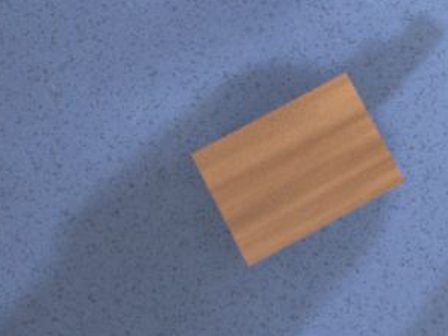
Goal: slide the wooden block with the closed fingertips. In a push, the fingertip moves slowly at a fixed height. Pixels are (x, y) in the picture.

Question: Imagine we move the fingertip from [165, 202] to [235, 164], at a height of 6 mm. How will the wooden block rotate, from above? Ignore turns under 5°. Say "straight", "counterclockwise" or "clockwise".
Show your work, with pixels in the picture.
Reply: In the picture, it goes mostly right.
The center of mass is at [300, 166].
The push's line passes above the center of mass.
Pushing right, above the center of mass, turns it clockwise.
Answer: clockwise
